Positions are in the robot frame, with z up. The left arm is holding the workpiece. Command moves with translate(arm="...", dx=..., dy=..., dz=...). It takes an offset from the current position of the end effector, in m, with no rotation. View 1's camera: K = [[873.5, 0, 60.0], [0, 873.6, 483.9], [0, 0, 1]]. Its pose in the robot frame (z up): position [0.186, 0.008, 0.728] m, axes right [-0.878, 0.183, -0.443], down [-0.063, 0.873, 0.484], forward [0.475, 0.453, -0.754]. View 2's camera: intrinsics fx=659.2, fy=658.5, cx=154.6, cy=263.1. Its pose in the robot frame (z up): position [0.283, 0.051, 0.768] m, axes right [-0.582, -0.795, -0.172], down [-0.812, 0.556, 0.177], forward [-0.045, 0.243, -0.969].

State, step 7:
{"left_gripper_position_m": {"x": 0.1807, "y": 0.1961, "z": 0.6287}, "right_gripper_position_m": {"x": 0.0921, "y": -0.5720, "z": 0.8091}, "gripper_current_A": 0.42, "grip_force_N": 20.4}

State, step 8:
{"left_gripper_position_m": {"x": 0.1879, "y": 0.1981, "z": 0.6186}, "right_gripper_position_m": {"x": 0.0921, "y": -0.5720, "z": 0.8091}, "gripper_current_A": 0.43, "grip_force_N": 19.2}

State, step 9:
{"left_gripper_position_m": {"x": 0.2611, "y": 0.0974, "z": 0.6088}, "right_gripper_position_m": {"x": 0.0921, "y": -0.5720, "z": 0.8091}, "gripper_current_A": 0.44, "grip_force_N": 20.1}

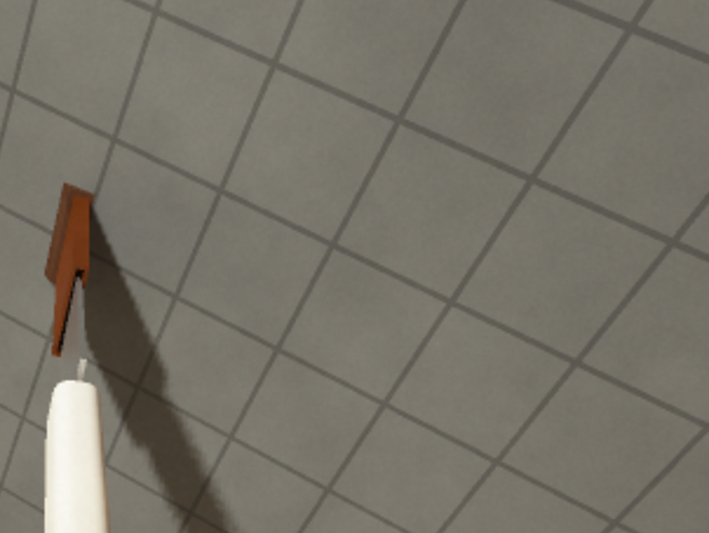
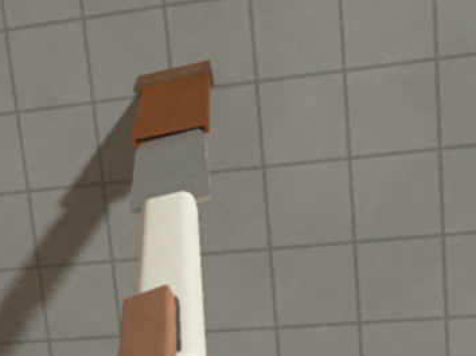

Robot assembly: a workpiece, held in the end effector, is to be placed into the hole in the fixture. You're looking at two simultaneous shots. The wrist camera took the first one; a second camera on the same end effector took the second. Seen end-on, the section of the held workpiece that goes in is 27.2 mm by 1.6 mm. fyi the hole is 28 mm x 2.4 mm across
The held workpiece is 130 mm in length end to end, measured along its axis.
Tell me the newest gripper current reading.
0.44 A
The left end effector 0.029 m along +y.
translate(arm="left", dx=0.0000, dy=0.0290, dz=0.0000)
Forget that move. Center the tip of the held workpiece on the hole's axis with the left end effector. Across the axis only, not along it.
translate(arm="left", dx=0.0001, dy=0.0002, dz=0.0000)
